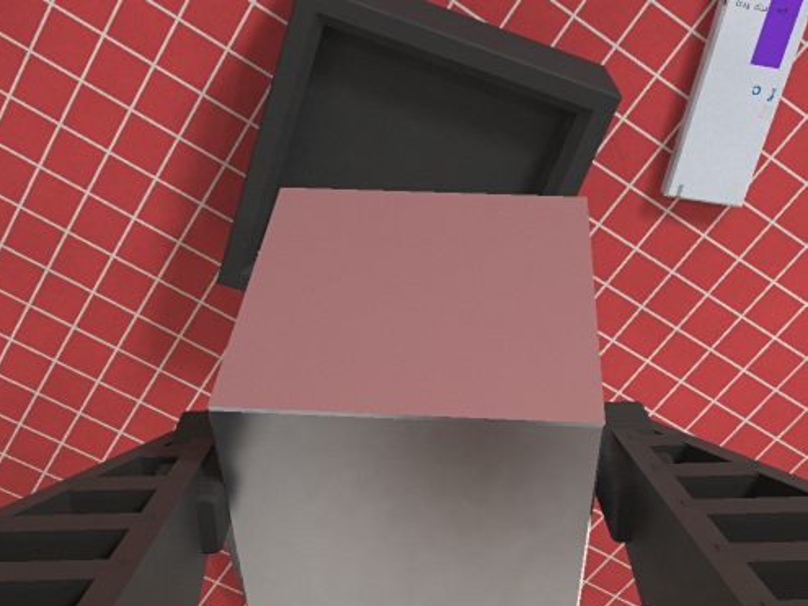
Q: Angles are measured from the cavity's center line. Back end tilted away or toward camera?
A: away

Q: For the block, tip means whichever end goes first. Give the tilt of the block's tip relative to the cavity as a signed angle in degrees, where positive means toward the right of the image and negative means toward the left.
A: +6.2°

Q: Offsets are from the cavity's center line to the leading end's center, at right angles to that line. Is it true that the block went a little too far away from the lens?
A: Yes

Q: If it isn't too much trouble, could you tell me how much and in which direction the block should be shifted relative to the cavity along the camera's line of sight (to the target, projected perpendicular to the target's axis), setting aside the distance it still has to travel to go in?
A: 1.0 mm toward the camera

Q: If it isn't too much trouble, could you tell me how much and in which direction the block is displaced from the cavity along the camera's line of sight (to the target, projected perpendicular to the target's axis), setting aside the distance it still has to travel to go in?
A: 1.0 mm away from the camera

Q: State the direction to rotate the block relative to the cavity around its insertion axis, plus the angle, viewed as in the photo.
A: clockwise, 19.9°

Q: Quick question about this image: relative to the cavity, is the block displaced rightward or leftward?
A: It's displaced rightward.
